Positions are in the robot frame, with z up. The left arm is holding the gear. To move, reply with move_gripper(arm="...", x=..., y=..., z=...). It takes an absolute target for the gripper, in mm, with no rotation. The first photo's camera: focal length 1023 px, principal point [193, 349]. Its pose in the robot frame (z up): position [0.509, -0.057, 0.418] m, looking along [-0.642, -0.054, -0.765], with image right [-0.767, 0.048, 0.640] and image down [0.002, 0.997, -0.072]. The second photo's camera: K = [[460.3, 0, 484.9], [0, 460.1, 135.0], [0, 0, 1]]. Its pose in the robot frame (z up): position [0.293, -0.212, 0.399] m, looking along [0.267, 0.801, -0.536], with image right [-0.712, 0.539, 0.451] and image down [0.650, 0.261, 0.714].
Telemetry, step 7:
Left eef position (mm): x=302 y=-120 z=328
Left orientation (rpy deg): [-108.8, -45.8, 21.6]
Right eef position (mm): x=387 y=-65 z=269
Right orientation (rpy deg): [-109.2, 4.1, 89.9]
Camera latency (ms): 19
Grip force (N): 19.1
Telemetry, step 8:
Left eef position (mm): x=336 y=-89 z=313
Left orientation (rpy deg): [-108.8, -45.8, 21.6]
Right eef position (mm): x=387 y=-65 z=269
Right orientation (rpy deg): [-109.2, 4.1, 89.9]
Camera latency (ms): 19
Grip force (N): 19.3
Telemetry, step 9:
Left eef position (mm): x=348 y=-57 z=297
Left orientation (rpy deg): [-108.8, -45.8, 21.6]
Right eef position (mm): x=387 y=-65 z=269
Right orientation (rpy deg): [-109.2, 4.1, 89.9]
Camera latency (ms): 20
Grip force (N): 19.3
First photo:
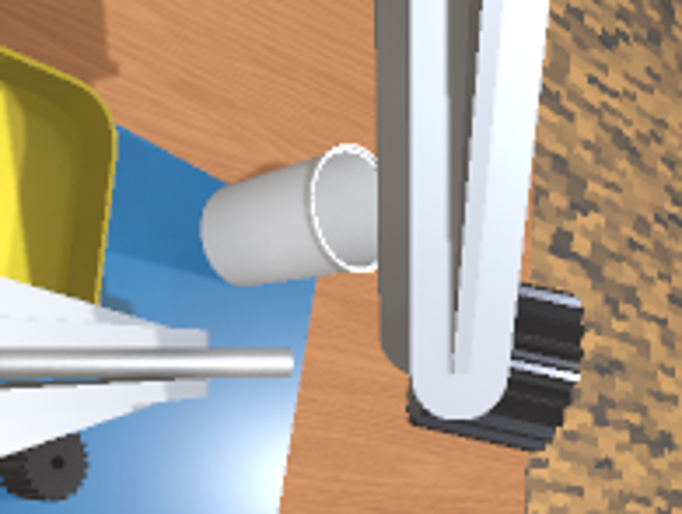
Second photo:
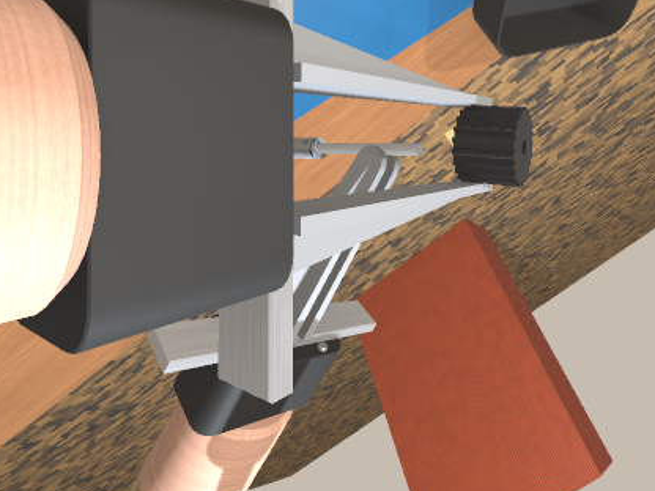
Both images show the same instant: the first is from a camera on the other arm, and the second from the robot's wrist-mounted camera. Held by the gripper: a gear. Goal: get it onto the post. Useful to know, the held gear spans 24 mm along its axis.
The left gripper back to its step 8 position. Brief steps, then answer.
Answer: Now at x=348 y=-57 z=297
Move by x=-12 y=-32 z=16
x: 348 - 12 = 336
y: -57 - 32 = -89
z: 297 + 16 = 313
So: move_gripper(arm="left", x=336, y=-89, z=313)
